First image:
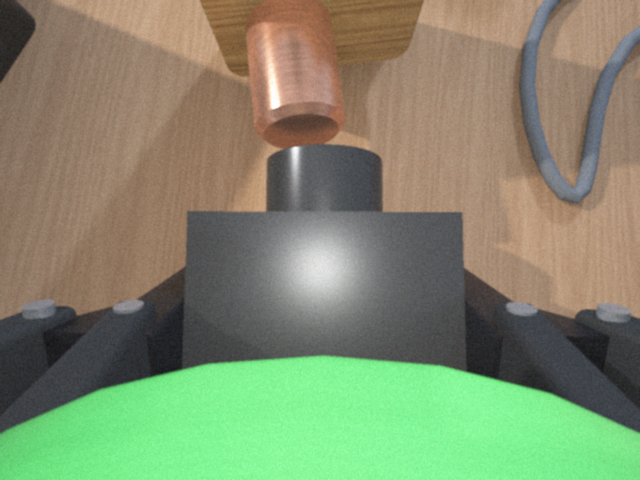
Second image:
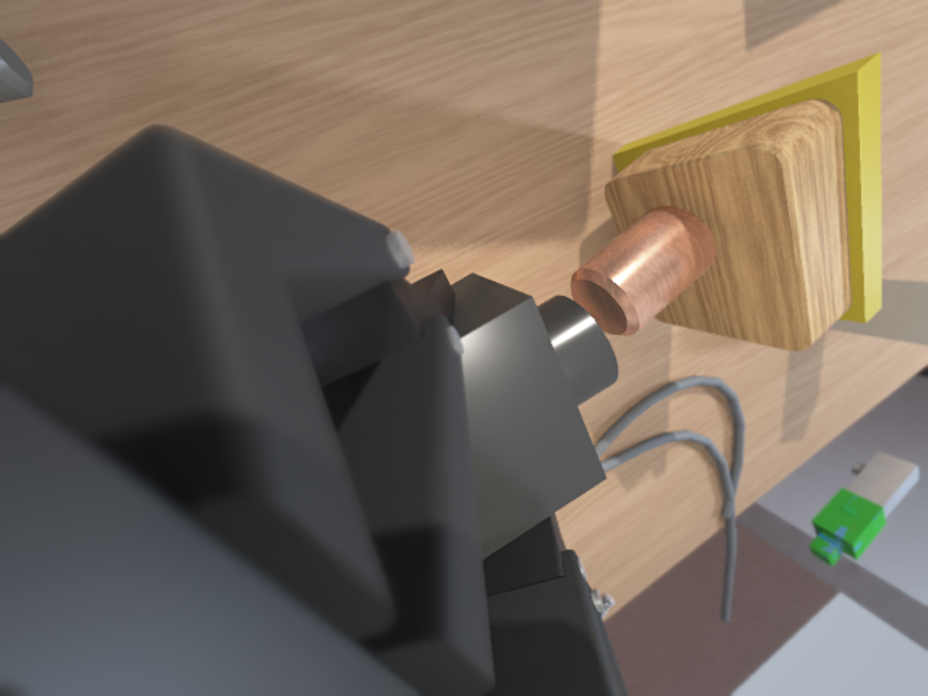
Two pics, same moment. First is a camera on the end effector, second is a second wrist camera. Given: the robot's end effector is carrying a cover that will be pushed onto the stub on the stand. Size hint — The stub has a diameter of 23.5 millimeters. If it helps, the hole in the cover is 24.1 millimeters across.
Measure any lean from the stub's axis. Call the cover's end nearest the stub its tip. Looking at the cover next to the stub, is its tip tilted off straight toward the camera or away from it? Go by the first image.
Its tip is tilted off toward the camera.
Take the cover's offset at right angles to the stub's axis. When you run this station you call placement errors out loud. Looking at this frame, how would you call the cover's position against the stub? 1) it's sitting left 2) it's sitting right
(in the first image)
2
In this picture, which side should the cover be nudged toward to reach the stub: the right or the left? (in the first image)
It should be nudged toward the left.
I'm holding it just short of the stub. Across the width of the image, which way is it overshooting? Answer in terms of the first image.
To the right.
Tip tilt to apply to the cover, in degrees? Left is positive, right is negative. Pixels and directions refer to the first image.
+7°
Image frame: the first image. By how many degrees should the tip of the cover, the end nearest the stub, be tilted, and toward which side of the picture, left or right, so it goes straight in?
7° to the left
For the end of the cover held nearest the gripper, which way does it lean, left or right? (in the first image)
left
